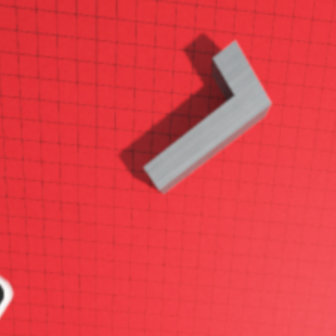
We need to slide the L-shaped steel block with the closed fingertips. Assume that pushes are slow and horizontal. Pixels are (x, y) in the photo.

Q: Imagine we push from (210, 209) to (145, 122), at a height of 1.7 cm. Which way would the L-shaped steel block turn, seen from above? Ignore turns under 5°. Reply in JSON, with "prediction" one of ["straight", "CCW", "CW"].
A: {"prediction": "CW"}

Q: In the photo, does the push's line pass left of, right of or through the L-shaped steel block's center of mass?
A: Left of it

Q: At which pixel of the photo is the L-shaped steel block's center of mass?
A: (212, 127)

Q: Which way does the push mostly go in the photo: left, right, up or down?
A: up
